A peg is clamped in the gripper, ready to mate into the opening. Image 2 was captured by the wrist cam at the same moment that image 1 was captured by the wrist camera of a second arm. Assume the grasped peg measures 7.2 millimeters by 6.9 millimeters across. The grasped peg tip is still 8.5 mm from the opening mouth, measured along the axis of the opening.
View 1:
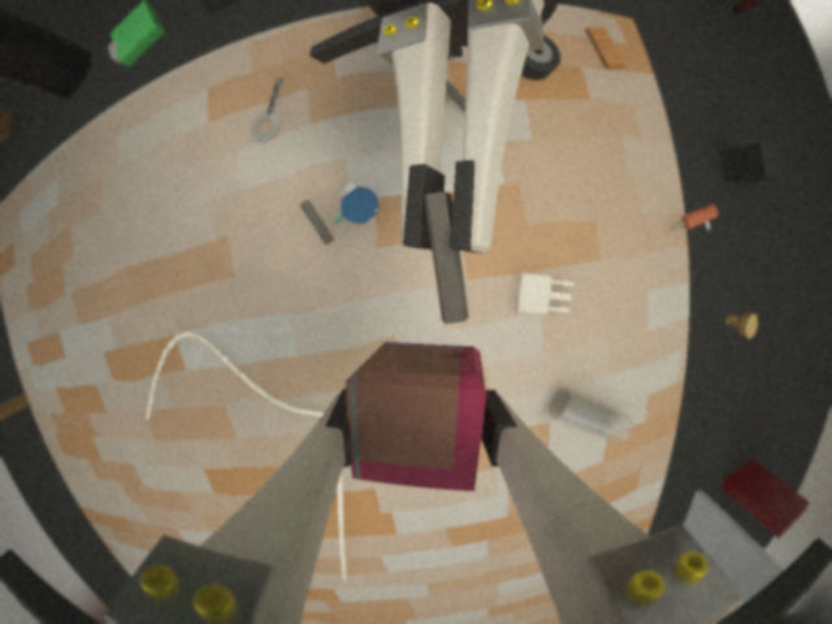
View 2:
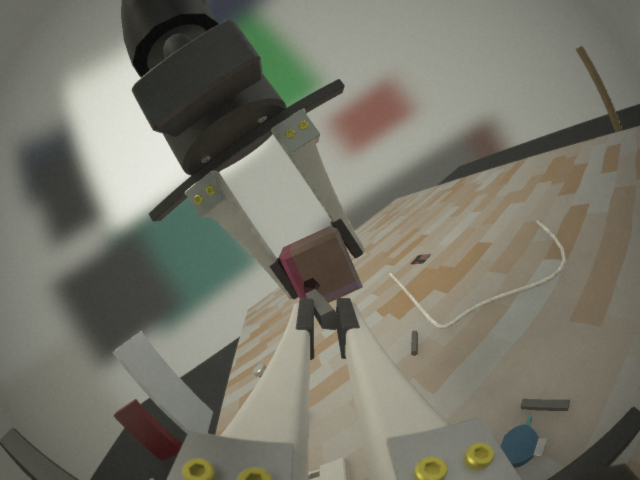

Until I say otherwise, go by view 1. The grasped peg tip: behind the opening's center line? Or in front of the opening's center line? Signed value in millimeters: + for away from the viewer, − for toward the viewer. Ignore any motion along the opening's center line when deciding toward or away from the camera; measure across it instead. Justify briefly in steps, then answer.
View 1: leading end at (455, 320), opening at (452, 354)
View 2: leading end at (313, 297), opening at (311, 286)
Let g be the gap along the axis, d the offset away from view 1's camera, and s the offset to the right in view 1
s ≈ 0.2 mm
In view 1 it looks 8.8 mm out along the axis: 0.96 g + 0.27 d = 8.8
In view 2 it looks 4.9 mm out along the axis: 0.31 g + 0.89 d + 0.34 s = 4.9
Solving: g = 8.5 mm, d = 2.5 mm
Answer: 2.5
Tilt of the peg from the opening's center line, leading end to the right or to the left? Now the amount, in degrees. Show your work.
Leading end at (455, 320)
30 mm back along its center line: (438, 204)
If it were straight, that would be at (458, 204)
The difference has a component of 19.7 px to the left
At about 3.96 px/mm, that's 19.7 / 3.96 = 5.0 mm
Its back end leans asin(5.0 / 30) = 10° that way, so its leading end points to the right
Answer: right, 10°
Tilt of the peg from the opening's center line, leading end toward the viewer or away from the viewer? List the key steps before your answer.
If it were straight, the peg would be seen about 80° from end-on
It's seen about 77° from end-on
Its back end leans 80 - 77 = 3° toward the viewer, so its leading end points away from the viewer
Answer: away
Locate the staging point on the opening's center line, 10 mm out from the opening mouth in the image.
(454, 316)
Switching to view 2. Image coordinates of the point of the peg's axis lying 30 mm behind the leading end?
(329, 318)
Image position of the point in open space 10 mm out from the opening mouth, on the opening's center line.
(311, 293)
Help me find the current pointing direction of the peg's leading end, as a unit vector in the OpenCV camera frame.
[-0.19, -0.02, 0.98]
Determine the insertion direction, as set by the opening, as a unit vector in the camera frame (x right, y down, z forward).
[-0.06, -0.14, 0.99]
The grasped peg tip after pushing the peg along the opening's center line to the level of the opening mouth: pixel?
(312, 290)
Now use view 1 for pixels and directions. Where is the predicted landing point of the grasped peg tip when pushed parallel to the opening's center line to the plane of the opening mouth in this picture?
(453, 352)
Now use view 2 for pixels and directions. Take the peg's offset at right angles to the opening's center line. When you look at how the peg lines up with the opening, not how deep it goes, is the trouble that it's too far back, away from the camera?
Yes
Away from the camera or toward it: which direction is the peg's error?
Away from the camera.
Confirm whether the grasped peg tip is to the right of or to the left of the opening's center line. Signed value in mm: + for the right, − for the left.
0.6
